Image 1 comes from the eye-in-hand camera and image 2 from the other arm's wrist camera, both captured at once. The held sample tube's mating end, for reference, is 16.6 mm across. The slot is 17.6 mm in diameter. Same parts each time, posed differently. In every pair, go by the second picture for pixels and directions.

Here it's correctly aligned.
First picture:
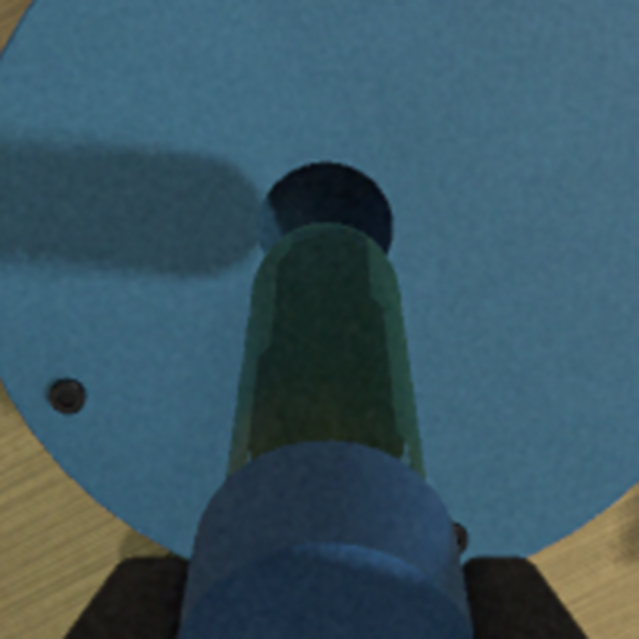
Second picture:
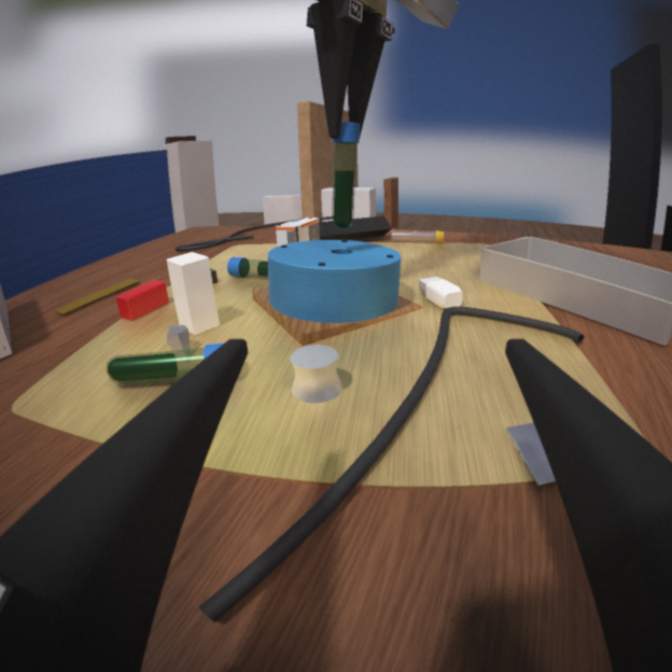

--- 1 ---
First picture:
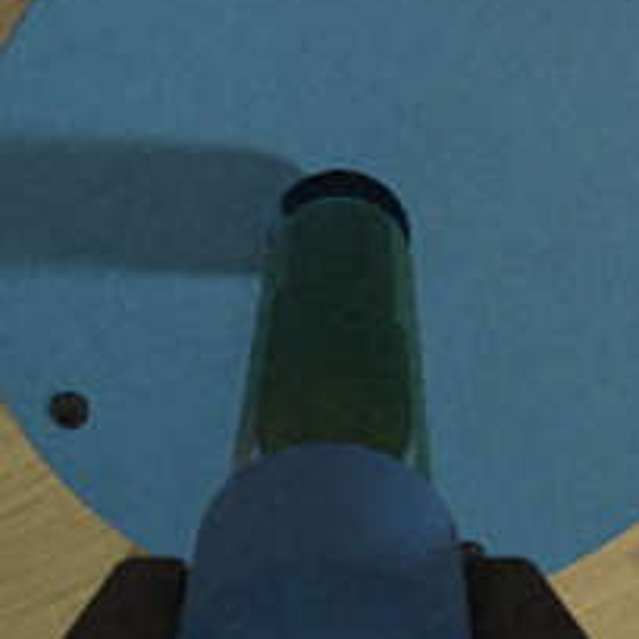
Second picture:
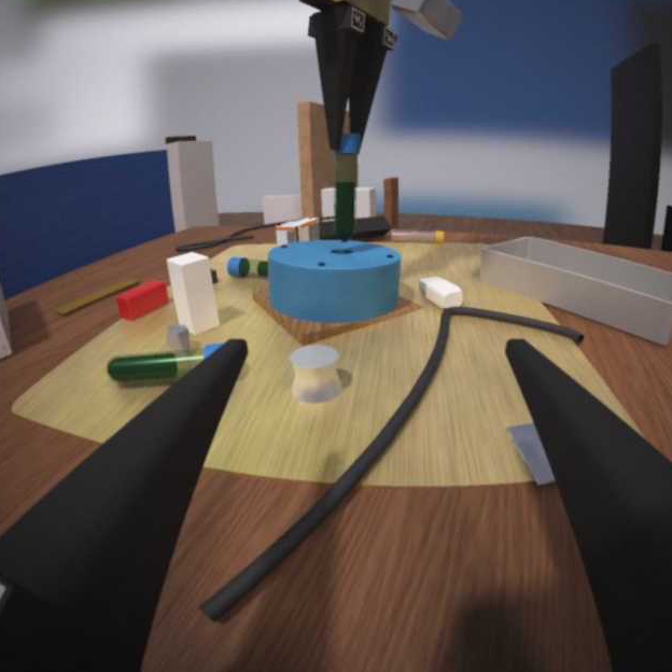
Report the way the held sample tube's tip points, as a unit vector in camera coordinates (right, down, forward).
[-0.03, 0.96, 0.29]

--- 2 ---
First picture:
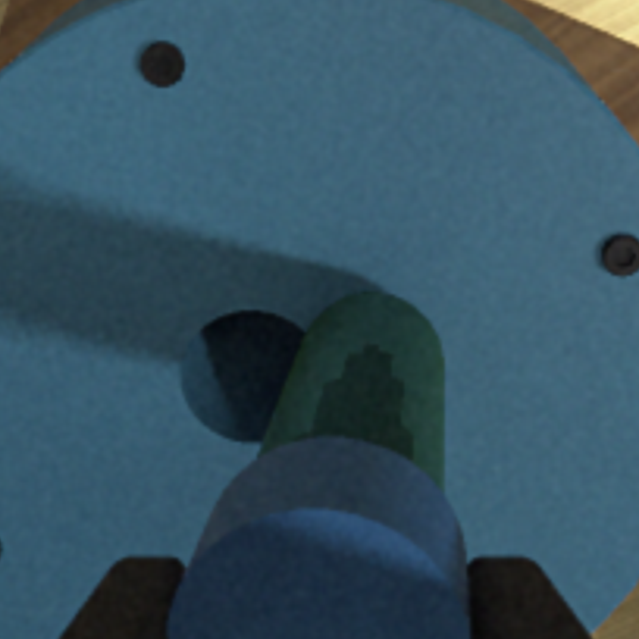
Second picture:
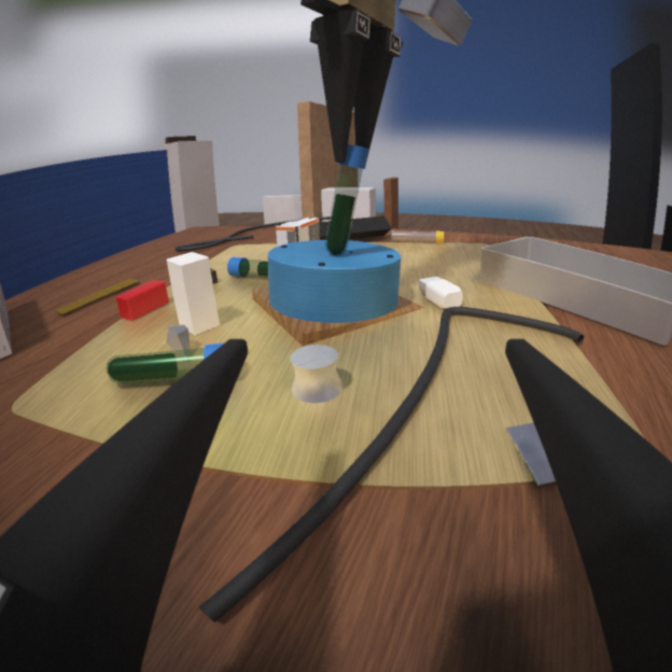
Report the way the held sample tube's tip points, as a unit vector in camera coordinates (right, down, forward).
[-0.20, 0.93, 0.31]
